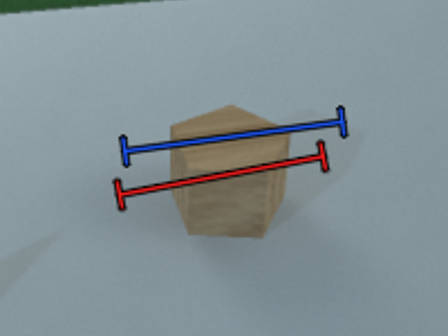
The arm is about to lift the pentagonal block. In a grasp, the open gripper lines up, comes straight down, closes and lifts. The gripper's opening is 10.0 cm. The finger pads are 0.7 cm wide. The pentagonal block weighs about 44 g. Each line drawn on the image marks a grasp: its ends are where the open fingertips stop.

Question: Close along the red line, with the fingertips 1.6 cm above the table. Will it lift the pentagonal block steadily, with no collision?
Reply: Yes
